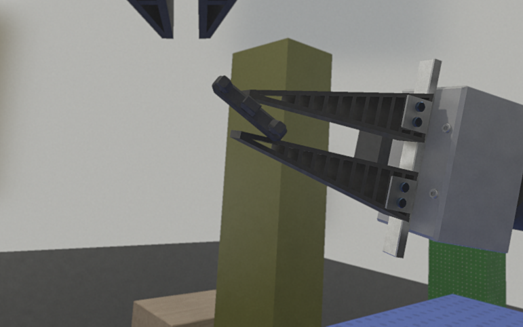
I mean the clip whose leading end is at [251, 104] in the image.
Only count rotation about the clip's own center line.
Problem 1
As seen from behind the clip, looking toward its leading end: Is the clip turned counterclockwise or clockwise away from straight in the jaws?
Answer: Counterclockwise
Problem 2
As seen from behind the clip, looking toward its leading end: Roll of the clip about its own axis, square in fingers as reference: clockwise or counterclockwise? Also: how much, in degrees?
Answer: Counterclockwise, 28 deg
